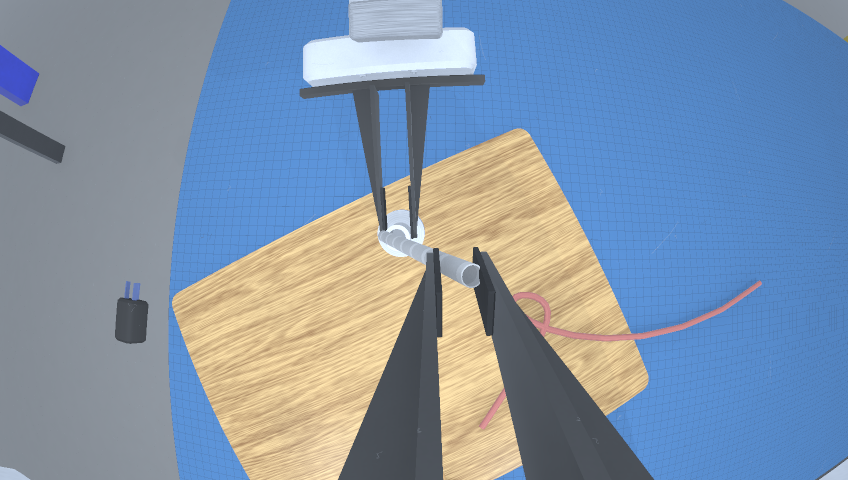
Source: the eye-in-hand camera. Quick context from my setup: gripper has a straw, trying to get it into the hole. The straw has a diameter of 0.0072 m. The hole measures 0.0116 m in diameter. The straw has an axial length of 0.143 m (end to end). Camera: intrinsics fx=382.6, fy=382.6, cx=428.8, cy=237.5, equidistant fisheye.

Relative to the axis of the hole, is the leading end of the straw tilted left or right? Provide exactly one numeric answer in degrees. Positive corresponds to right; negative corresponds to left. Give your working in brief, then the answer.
Leading end at [383, 236]
50 mm back along its center line: [400, 243]
If it were straight, that would be at [372, 244]
The difference has a component of 28.1 px right
At about 1.91 px/mm, that's 28.1 / 1.91 = 14.7 mm
Its tail end leans asin(14.7 / 50) = 17° that way, so its leading end points left
Answer: -17

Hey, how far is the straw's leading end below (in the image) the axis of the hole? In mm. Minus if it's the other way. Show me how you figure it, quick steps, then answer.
Leading end at [383, 236], hole at [396, 237]
Gap along the axis ≈ 2.9 mm
Pushed straight in, it lands at [384, 235]
Its miss has a component of 2.2 px up in the image
Scale that way ≈ 1.52 px/mm
Offset = 2.2 / 1.52 = 1.4 mm
Answer: -1.4

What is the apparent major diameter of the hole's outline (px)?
18

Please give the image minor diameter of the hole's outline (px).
17

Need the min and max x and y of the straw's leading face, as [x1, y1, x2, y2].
[378, 230, 388, 241]

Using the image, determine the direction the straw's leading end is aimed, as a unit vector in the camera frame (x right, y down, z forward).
[-0.29, -0.09, 0.95]

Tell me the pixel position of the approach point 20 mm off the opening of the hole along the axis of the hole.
[394, 240]

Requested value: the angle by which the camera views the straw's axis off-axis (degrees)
11

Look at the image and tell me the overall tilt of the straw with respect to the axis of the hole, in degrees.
17
